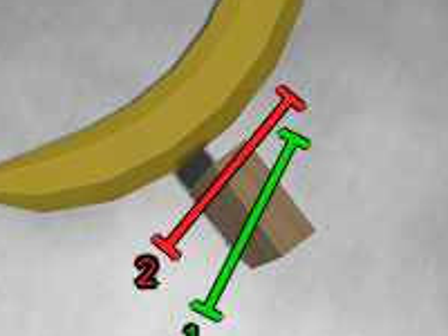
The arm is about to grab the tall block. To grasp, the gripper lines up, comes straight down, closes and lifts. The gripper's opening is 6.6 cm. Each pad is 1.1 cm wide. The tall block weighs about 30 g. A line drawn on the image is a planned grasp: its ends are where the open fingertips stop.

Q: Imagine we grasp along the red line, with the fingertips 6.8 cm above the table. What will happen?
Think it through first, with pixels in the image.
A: Open fingertips: [166, 247] and [290, 98]
Way in: clear.
The fingers overlap it by 3.0 cm from their tips.
Width at the pads: 1.5 cm
Once gripped, the pads press on it head-on.
Weight: about 30 g
Center of mass: [248, 208], 1.5 cm horizontally from the middle of where it's gripped
The pads can hold that.
Answer: It's held firmly, and lifts cleanly.
